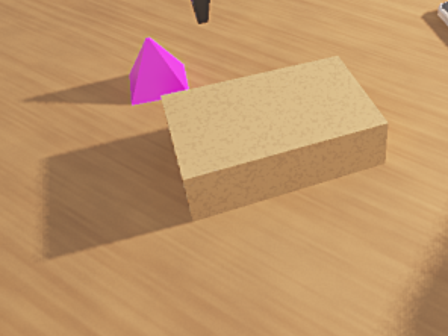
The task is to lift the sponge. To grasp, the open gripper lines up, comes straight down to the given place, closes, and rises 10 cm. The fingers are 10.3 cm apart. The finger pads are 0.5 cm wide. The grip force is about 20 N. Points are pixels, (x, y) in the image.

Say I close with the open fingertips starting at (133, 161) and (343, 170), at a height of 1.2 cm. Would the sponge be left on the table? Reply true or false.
true
